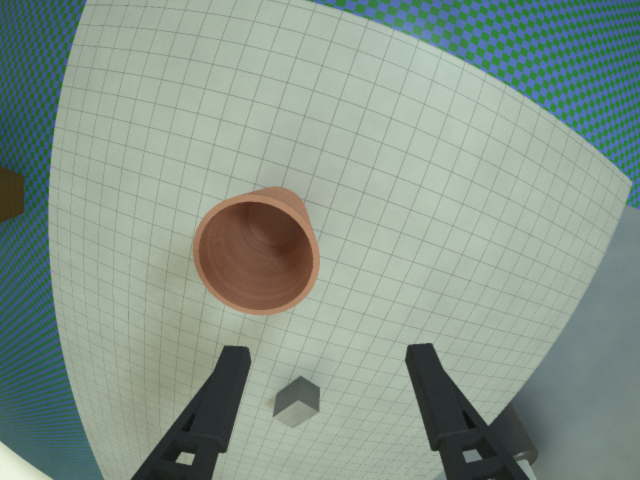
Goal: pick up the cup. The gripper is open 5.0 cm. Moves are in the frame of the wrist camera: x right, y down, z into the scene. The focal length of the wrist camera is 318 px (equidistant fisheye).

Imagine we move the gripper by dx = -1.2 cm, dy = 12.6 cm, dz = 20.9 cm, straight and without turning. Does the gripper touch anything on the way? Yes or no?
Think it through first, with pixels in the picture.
Path of the gripper's tip: (328, 356) to (311, 395)
Height above the table: 15.0 cm to -0.3 cm
After 21.6 cm, a finger hits the steel block at (284, 409).
Answer: Yes

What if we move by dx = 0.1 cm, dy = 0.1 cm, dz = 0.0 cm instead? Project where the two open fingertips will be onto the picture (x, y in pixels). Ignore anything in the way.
(253, 356) and (408, 354)

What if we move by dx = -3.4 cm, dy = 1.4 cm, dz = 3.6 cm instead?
(196, 350) and (304, 355)

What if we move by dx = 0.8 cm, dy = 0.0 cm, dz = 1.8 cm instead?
(282, 339) and (414, 336)

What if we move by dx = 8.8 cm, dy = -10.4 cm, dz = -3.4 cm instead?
(538, 15) and (632, 55)

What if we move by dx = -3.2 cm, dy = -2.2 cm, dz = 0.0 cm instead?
(158, 285) and (305, 288)

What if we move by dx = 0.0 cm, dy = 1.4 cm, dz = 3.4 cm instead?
(268, 356) and (383, 355)

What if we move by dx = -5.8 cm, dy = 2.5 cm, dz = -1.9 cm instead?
(88, 419) and (215, 448)

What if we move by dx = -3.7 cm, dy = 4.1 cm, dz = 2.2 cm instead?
(186, 415) and (297, 425)
